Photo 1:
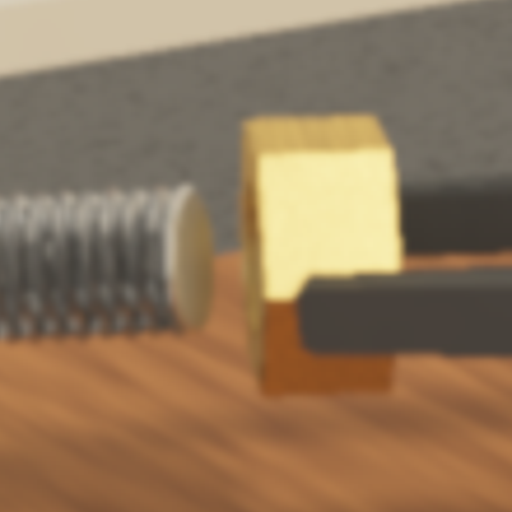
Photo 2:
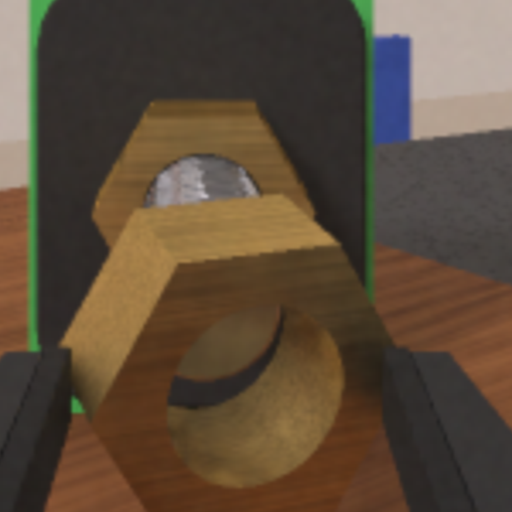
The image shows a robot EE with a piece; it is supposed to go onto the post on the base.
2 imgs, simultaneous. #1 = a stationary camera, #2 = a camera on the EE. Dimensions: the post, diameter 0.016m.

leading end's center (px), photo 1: x=251, y=258
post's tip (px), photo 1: x=195, y=260
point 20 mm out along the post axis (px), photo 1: x=384, y=251
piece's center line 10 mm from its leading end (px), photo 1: x=348, y=254
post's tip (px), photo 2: x=205, y=307
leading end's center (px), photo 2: x=206, y=328
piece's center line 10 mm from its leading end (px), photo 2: x=242, y=376
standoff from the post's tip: 6 mm
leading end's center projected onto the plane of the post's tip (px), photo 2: x=206, y=307
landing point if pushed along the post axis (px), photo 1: x=196, y=260
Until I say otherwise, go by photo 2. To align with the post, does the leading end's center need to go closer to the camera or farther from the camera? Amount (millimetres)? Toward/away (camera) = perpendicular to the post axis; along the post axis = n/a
0 mm
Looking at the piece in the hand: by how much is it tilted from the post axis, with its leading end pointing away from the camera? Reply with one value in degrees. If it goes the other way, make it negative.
-6.6
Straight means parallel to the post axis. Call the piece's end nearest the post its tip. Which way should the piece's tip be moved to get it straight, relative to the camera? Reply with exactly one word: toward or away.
away
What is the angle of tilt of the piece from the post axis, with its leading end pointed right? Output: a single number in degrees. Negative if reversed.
-18.1
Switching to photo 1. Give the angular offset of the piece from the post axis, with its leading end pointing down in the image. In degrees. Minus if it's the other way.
-0.7
